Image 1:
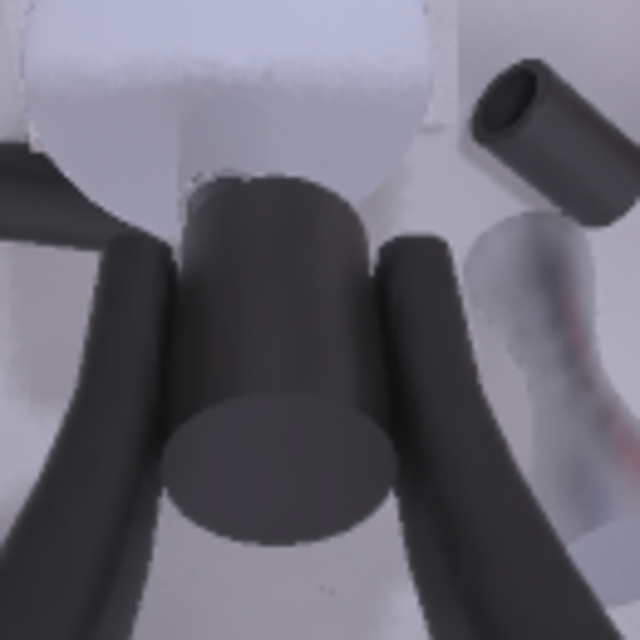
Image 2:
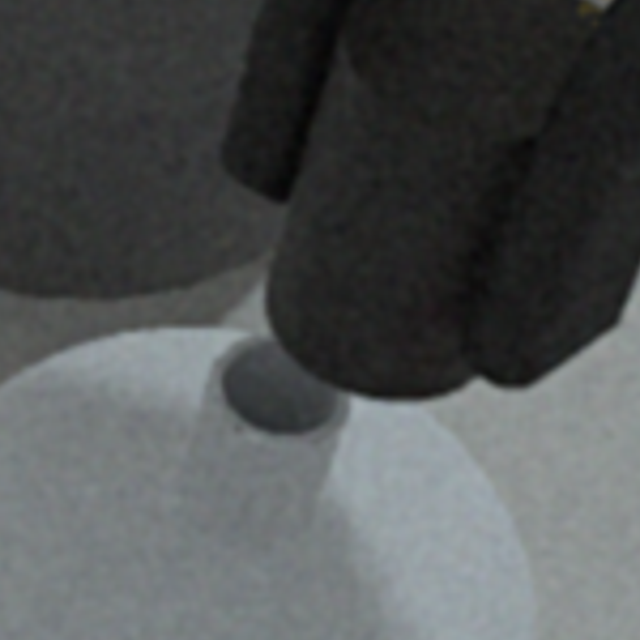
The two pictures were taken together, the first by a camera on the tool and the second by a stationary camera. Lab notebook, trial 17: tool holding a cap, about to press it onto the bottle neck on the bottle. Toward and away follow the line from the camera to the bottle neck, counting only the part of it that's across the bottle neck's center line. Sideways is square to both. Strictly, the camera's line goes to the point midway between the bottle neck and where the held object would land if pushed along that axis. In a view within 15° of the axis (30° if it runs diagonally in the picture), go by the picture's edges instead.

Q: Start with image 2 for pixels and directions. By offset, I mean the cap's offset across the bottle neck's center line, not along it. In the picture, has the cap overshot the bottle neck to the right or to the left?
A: It has overshot to the right.

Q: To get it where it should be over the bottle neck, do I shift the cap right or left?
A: left

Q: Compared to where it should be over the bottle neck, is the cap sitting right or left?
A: right

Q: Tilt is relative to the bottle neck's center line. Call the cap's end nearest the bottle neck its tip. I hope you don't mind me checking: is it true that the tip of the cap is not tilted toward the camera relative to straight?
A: No

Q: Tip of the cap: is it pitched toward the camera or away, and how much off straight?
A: Toward, 3°

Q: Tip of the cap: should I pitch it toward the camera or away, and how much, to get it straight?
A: Away, 3°
